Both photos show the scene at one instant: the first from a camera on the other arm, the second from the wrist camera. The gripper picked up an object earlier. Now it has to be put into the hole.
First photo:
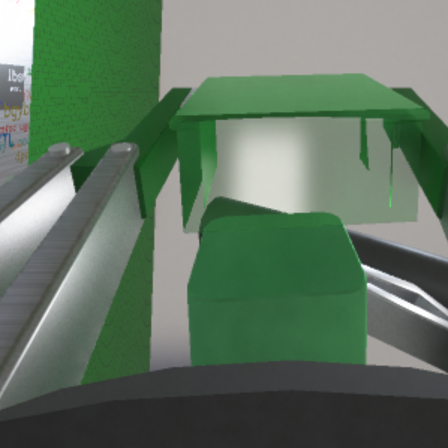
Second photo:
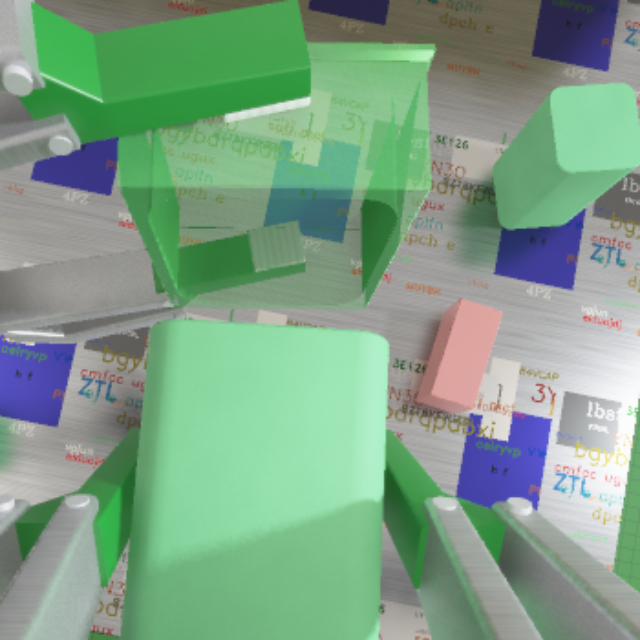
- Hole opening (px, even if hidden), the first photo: (293, 180)
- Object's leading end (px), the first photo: (275, 246)
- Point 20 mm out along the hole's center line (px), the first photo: (294, 231)
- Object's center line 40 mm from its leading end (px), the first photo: (278, 345)
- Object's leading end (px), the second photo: (268, 359)
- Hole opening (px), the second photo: (271, 263)
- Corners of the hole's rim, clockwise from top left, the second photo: (138, 196), (408, 199), (356, 305), (182, 304)
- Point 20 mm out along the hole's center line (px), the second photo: (270, 333)
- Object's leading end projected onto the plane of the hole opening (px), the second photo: (268, 274)
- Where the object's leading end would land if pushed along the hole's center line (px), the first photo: (274, 182)

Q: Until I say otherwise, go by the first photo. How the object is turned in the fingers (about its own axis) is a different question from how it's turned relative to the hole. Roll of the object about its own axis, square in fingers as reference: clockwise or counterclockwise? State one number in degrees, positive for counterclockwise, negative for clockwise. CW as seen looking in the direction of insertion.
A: 0.0

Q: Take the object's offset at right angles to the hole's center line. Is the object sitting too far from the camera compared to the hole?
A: No

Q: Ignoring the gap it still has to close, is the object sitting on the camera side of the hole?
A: Yes

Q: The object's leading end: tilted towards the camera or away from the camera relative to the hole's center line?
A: Away

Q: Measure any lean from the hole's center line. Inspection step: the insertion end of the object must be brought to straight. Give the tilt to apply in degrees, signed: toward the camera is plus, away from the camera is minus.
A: 3.4°

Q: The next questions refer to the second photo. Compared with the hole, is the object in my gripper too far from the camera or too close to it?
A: It's too far from the camera.

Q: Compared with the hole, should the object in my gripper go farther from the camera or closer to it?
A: It should go closer to the camera.
